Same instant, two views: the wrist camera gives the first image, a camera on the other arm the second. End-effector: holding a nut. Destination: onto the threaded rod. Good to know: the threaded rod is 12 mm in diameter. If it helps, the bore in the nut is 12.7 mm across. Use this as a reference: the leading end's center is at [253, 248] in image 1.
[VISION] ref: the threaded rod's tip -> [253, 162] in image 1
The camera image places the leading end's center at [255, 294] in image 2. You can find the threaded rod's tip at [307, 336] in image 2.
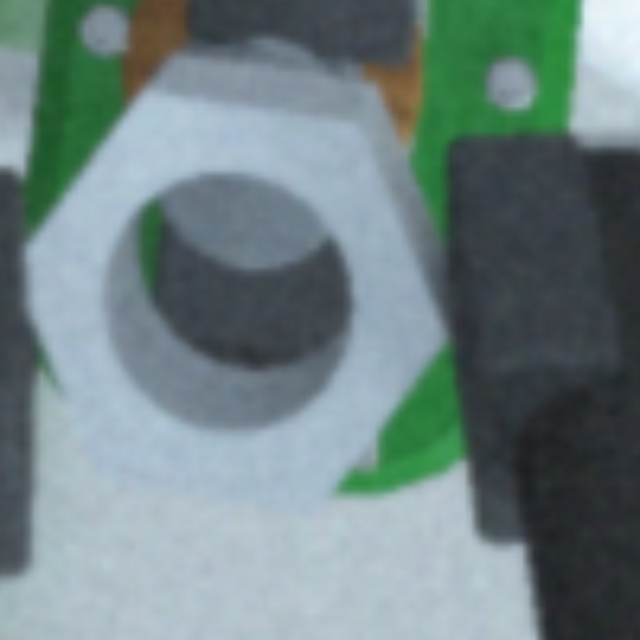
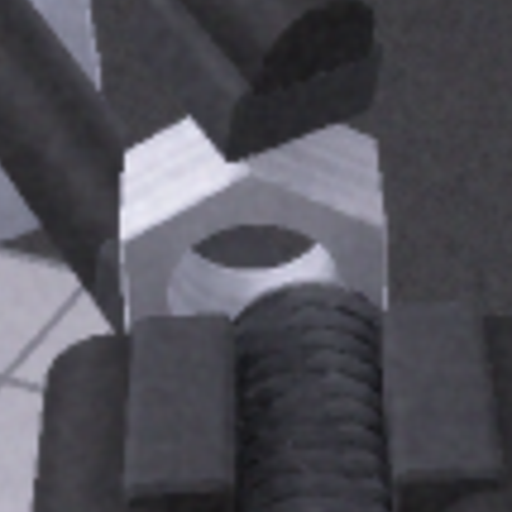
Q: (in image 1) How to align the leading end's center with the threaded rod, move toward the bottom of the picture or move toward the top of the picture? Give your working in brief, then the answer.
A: Leading end at [253, 248], threaded rod at [253, 162]
Gap along the axis ≈ 3.6 mm
Pushed straight on, it lands at [256, 231]
Its miss has a component of 69.0 px toward the bottom of the picture
Scale that way ≈ 18.62 px/mm
Offset = 69.0 / 18.62 = 3.7 mm
Answer: Up
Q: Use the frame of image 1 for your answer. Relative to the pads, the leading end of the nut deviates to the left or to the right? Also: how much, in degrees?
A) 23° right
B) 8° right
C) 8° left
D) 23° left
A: B
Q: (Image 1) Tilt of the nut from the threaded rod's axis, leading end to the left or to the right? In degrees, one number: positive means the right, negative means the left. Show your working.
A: Leading end at [253, 248]
10 mm back along its center line: [228, 300]
If it were straight, that would be at [244, 300]
The difference has a component of 16.0 px to the left
At about 19.85 px/mm, that's 16.0 / 19.85 = 0.8 mm
Its rear end leans asin(0.8 / 10) = 5° that way, so its leading end points to the right
Answer: 5
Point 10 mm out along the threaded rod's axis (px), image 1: [244, 206]
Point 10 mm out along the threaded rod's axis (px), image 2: [303, 235]
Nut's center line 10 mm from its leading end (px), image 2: [253, 206]
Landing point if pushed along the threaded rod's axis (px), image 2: [255, 332]
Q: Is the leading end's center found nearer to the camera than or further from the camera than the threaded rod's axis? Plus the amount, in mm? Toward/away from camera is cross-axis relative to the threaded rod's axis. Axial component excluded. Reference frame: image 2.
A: 0.6 mm nearer
